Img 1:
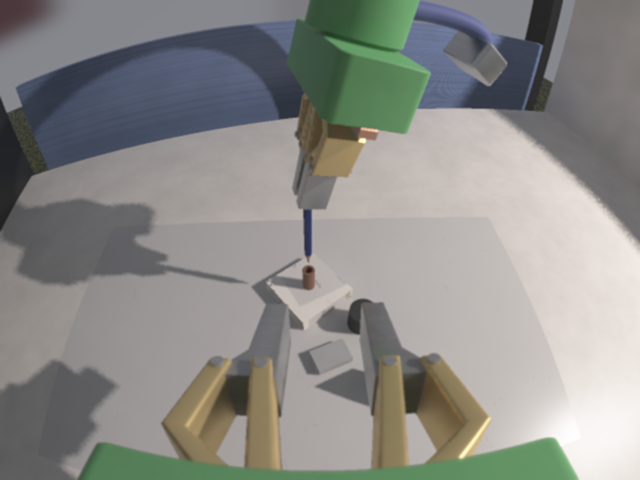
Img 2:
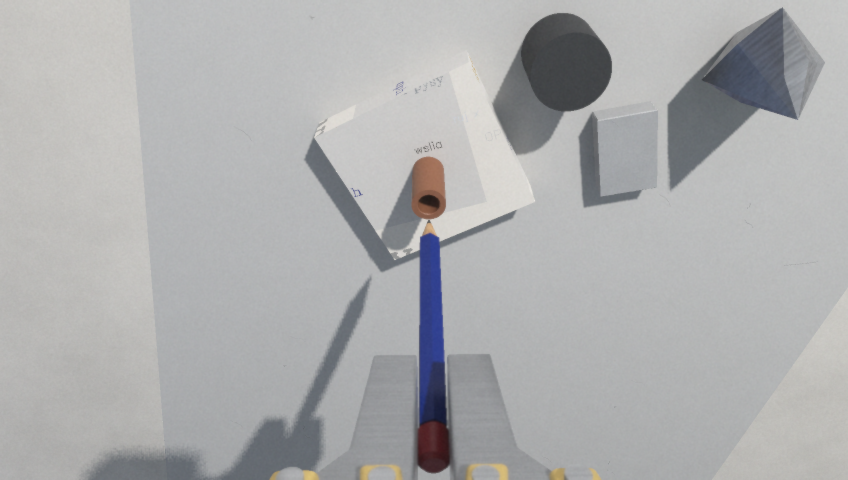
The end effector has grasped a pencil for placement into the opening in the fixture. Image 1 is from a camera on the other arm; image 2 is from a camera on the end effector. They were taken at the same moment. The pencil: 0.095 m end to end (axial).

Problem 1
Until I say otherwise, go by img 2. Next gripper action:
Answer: It's lined up and straight, so guide it straight in.
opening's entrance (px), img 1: (308, 269)
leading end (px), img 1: (308, 262)
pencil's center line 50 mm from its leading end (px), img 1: (307, 223)
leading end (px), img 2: (429, 220)
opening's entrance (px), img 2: (428, 204)
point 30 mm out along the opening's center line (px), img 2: (429, 255)
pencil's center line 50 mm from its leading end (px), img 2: (430, 321)
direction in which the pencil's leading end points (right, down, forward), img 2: [0.00, -0.56, 0.83]
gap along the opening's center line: 10.4 mm
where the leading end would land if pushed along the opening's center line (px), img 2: (428, 204)
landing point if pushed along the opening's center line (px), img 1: (308, 269)

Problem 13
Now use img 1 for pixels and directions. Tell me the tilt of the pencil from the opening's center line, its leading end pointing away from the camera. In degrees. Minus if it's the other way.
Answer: 0.1

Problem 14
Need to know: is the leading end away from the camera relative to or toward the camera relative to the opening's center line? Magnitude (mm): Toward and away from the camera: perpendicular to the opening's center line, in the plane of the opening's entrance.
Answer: 0.0 mm
